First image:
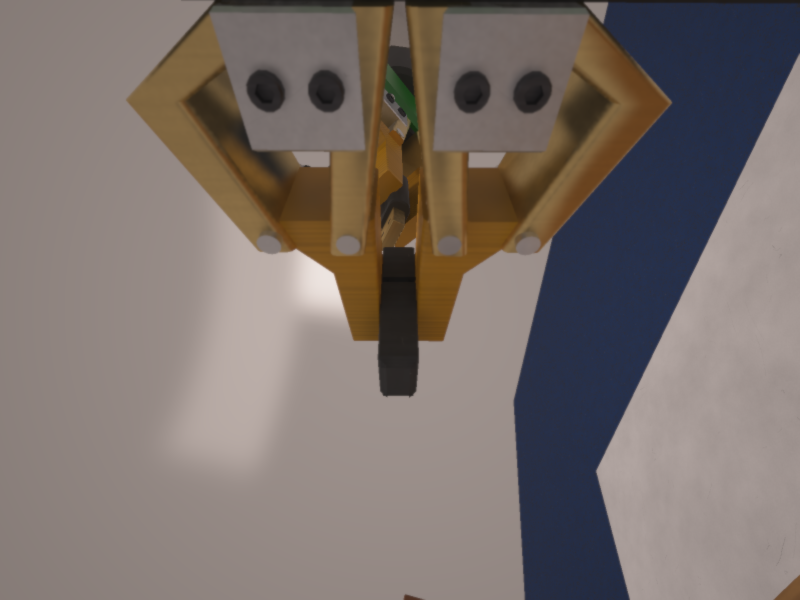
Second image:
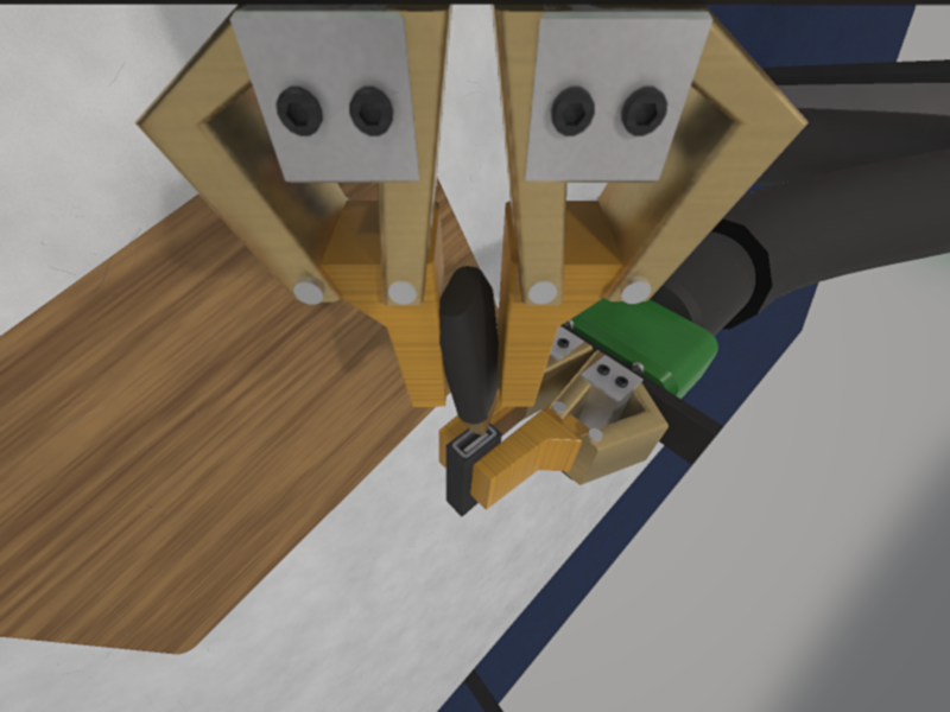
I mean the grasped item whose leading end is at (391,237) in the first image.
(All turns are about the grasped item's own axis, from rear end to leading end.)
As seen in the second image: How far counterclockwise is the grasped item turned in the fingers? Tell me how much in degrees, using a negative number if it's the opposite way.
-21
